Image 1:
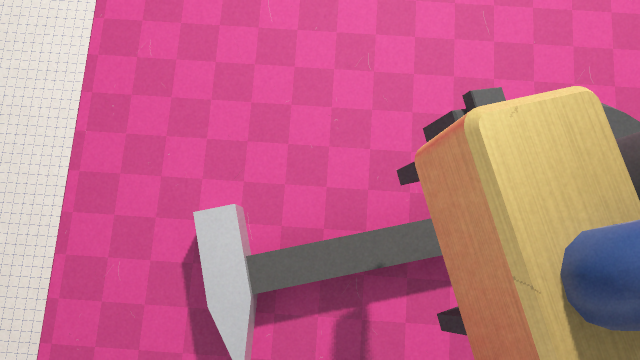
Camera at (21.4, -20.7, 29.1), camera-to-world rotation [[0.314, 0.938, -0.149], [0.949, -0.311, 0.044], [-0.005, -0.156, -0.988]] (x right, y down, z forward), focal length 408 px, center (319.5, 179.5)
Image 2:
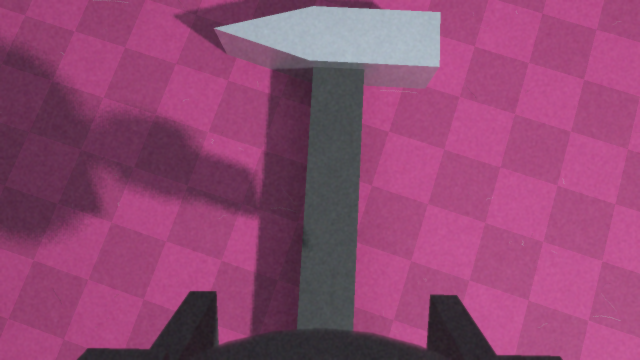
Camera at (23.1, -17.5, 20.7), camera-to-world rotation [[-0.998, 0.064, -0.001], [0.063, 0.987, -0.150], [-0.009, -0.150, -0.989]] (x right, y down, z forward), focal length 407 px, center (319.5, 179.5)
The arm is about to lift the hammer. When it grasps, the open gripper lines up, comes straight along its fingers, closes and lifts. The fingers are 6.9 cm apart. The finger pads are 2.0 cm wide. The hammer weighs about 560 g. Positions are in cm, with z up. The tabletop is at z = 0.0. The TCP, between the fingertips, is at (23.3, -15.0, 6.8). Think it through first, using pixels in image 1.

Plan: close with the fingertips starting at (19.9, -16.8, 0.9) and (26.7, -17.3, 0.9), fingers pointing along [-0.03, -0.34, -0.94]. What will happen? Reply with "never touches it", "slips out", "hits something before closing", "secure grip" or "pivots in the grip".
Open fingertips: (368, 204) and (394, 305)
Their height above the table: 0.9 cm
Way in: clear.
The fingers overlap it by 1.6 cm from their tips.
Width at the pads: 2.6 cm
Once gripped, the pads press on it about 5° from head-on.
Weight: about 560 g
Center of mass: (249, 269)
That's more twist than the pads can resist.
Answer: pivots in the grip
